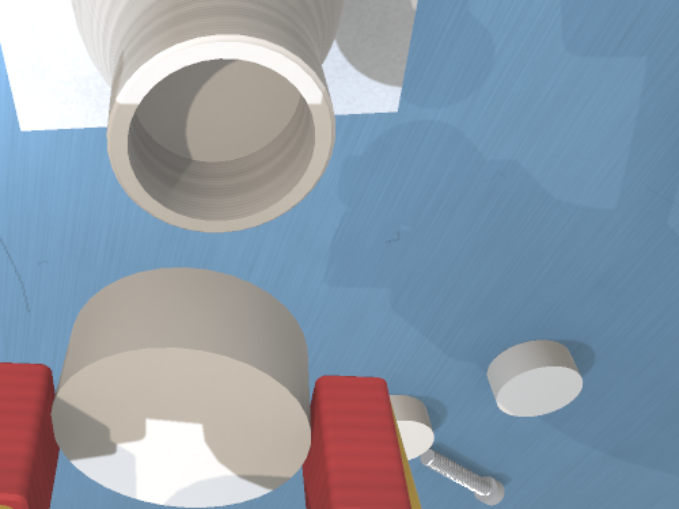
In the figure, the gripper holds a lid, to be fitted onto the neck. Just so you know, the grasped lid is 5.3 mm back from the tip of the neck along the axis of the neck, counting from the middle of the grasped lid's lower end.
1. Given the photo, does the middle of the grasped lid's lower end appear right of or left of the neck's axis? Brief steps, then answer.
Leading end at [188, 356], neck at [220, 147]
Gap along the axis ≈ 5.3 mm
Pushed straight on, it lands at [187, 327]
Its miss has a component of 41.0 px left
Scale that way ≈ 7.99 px/mm
Offset = 41.0 / 7.99 = 5.1 mm
Answer: left
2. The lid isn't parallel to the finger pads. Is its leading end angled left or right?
right
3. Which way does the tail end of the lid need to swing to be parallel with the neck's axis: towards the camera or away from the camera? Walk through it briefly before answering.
Leading end at [188, 356]
10 mm back along its center line: [181, 414]
If it were straight, that would be at [189, 415]
The difference has a component of 1.7 px towards the camera
At about 4.77 px/mm, that's 1.7 / 4.77 = 0.4 mm
Its tail end leans asin(0.4 / 10) = 2° that way, so its leading end points away from the camera
Answer: away
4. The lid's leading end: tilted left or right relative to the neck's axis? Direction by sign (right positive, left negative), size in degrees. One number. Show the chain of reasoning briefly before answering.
Leading end at [188, 356]
10 mm back along its center line: [181, 414]
If it were straight, that would be at [189, 415]
The difference has a component of 7.6 px left
At about 7.94 px/mm, that's 7.6 / 7.94 = 1.0 mm
Its tail end leans asin(1.0 / 10) = 6° that way, so its leading end points right
Answer: +6
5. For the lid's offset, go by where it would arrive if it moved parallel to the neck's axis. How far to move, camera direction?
29.0 mm toward the camera.
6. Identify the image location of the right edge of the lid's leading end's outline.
[307, 359]
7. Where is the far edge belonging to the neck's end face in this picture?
[222, 231]
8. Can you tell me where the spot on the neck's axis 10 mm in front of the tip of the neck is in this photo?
[225, 202]
